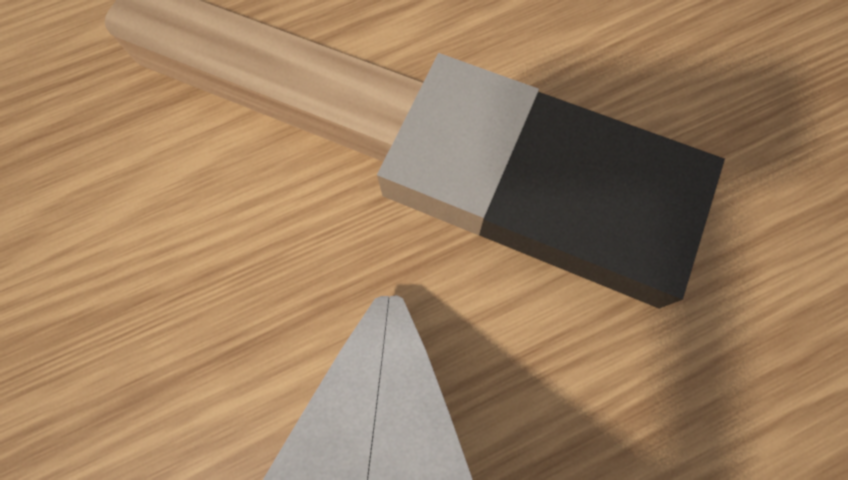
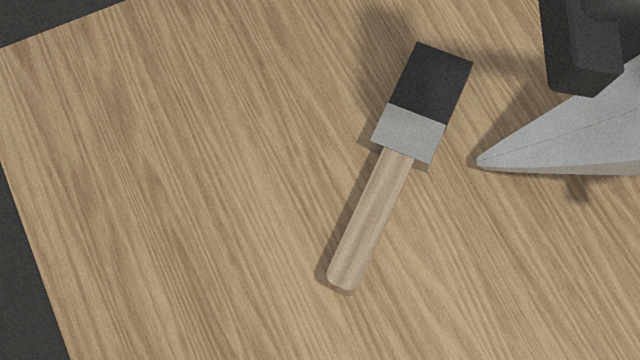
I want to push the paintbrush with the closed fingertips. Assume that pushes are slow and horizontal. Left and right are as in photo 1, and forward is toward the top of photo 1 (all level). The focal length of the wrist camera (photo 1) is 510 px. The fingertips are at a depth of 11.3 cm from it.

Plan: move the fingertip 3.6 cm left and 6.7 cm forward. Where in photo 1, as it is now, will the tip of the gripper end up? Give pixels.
(257, 50)

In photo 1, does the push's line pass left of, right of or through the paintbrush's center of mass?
Left of it

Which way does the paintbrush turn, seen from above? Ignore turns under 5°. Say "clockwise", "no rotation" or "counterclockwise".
clockwise
